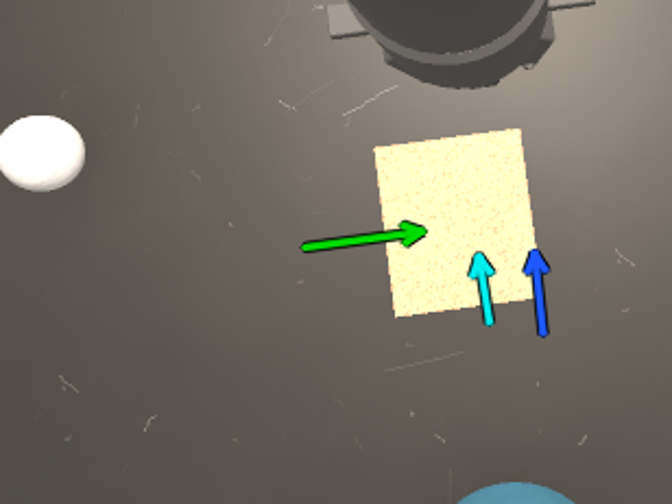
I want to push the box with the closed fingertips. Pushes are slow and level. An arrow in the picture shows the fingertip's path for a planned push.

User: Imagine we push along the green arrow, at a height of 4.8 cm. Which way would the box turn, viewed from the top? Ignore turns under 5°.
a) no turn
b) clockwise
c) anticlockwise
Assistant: a
